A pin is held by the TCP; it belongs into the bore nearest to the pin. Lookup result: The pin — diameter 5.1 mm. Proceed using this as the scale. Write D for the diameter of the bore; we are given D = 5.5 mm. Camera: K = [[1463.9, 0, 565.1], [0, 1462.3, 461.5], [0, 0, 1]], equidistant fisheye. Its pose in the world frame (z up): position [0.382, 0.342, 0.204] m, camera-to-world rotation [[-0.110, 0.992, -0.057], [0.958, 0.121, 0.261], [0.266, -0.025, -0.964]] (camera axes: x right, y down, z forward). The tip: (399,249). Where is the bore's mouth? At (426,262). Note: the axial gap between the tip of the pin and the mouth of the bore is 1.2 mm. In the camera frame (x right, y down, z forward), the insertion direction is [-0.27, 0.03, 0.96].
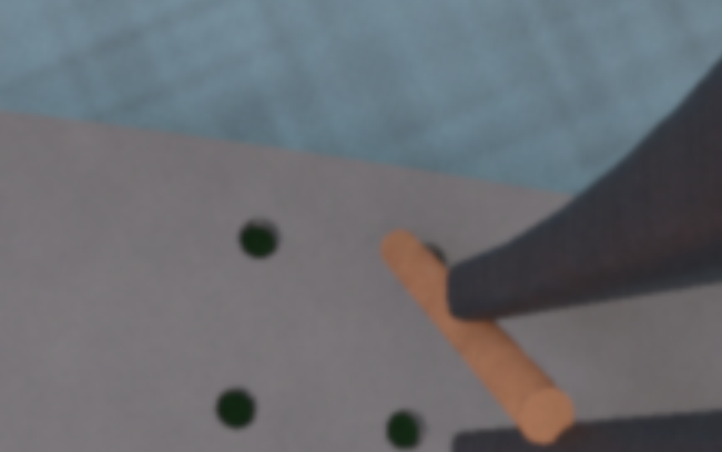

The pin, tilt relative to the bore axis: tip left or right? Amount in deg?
left, 4°
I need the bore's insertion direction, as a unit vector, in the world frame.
[0.00, 0.00, -1.00]
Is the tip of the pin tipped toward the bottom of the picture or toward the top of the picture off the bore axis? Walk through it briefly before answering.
Tip at (399,249)
50 mm back along its center line: (504,367)
If it were straight, that would be at (481,162)
The difference has a component of 197.8 px toward the bottom of the picture
At about 10.2 px/mm, that's 197.8 / 10.2 = 19.4 mm
Its tail end leans asin(19.4 / 50) = 23° that way, so its tip points toward the top of the picture
Final answer: up
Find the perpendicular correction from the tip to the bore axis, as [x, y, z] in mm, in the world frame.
[1.0, 3.9, 0.0]
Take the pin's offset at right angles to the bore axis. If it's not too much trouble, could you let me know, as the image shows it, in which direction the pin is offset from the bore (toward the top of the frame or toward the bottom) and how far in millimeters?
Toward the top of the frame, 1.5 mm
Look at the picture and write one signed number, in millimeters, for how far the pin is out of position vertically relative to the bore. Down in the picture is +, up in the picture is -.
-1.5 mm
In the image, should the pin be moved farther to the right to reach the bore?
Yes
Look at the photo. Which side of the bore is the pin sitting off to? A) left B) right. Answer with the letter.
A
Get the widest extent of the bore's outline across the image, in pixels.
42 px
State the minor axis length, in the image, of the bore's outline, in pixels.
41 px
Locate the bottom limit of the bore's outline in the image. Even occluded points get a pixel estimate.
(426,283)
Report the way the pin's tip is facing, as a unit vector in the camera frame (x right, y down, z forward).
[-0.31, -0.36, 0.88]
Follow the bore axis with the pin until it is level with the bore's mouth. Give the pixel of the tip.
(398,250)
